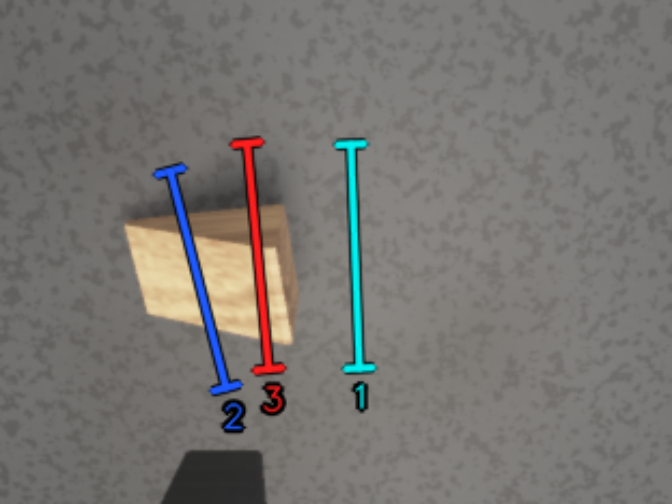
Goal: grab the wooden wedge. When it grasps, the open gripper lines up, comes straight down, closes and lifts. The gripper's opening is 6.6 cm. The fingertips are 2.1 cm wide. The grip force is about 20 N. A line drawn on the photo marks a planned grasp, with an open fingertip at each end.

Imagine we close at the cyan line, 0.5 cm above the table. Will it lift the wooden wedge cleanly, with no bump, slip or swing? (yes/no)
no
